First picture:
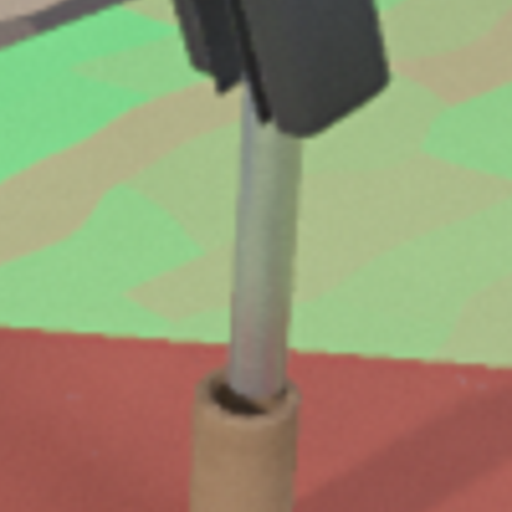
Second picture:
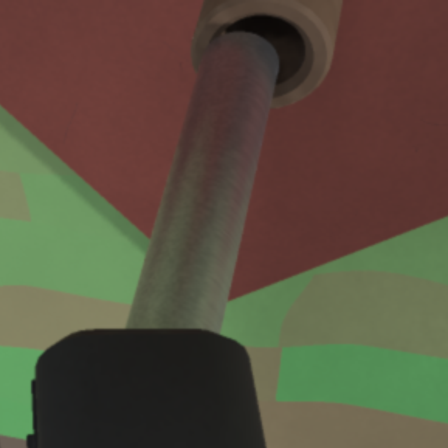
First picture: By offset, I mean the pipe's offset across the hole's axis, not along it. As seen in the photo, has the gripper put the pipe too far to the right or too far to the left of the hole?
It has put it too far to the right.

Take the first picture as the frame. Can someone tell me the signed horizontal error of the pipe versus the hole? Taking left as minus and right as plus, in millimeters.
+1.0 mm

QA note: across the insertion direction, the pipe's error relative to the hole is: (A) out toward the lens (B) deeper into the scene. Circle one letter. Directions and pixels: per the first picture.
B

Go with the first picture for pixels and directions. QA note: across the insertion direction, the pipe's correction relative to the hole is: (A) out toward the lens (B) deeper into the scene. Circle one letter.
A
